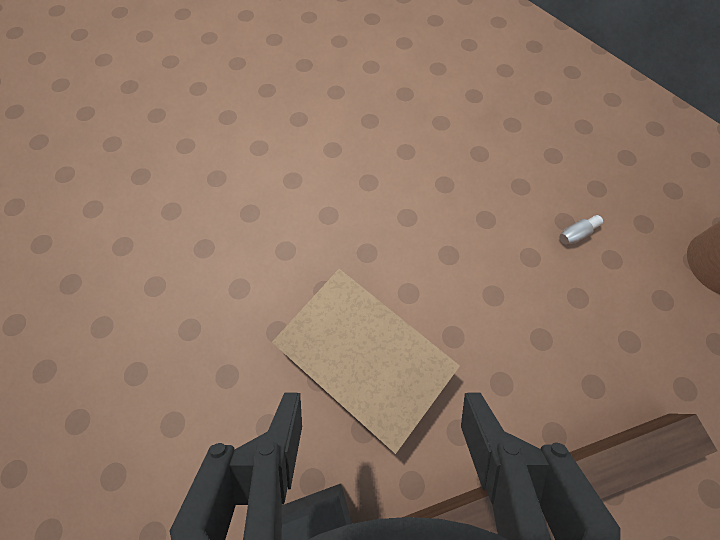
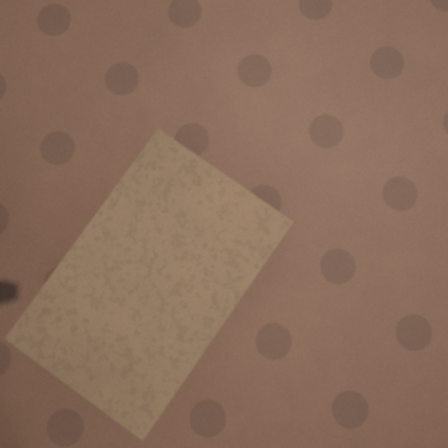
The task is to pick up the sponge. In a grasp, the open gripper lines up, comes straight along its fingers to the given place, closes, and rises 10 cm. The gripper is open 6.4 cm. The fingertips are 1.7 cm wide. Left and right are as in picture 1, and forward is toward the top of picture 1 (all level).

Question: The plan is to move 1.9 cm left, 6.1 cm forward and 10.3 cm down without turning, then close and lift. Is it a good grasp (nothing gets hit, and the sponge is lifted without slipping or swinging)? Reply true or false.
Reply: false
